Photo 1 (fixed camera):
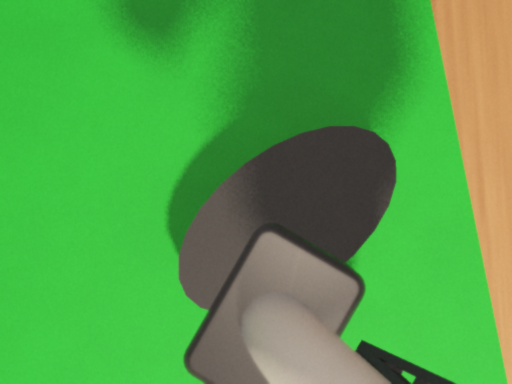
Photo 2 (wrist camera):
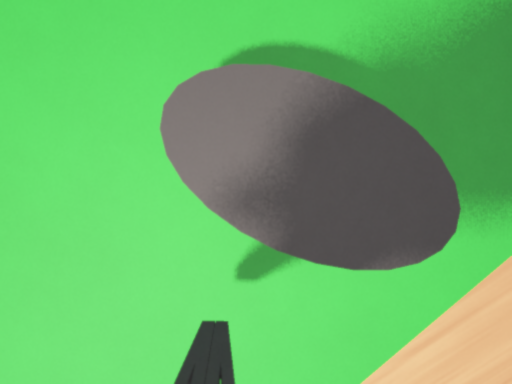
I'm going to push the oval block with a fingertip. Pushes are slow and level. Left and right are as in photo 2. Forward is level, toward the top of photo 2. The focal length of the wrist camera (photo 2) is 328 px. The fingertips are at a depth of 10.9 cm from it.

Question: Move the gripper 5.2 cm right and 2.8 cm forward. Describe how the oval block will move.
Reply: It slides, and turns counterclockwise by about 15° (seen from above).

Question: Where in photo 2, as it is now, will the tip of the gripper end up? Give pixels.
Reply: [371, 244]

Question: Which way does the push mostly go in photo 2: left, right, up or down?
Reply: right

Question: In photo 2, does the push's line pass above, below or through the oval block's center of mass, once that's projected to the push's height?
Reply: Below it

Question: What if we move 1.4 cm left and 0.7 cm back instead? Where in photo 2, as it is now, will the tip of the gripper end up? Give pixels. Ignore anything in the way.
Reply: [173, 347]
